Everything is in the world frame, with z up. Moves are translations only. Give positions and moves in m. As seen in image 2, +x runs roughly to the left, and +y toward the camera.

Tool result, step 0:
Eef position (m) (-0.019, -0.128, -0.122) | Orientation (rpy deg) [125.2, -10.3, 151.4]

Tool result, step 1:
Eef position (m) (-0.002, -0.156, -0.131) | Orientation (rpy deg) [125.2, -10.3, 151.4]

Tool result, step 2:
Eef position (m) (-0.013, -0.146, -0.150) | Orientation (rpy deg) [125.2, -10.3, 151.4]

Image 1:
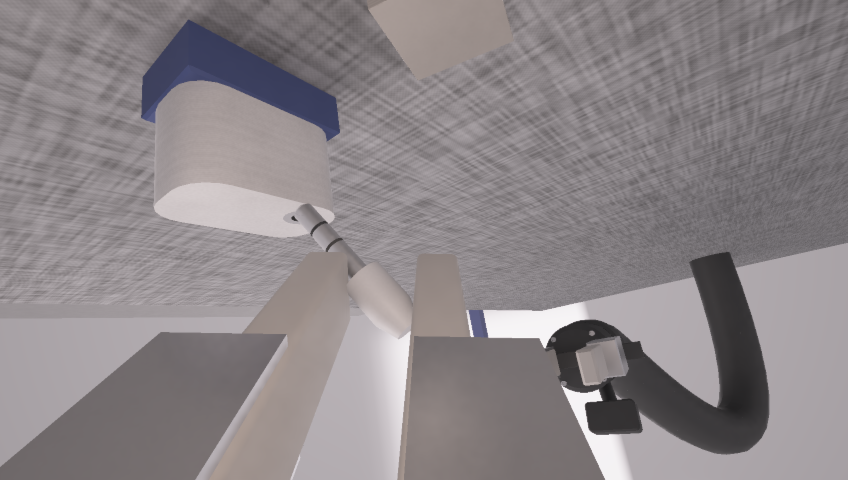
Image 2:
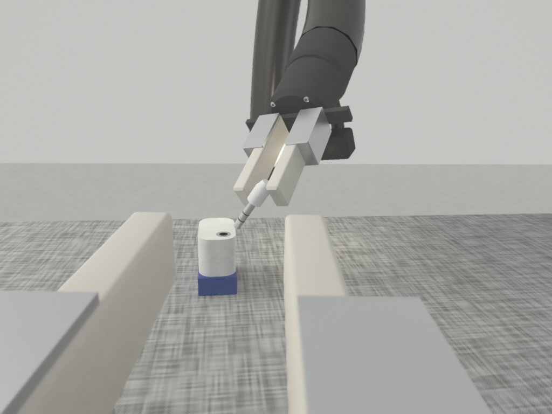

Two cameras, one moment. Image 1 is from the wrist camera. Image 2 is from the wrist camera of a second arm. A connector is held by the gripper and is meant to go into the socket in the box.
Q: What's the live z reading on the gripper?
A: -0.150

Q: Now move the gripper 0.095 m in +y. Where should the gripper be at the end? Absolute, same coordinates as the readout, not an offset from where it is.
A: (-0.013, -0.051, -0.150)
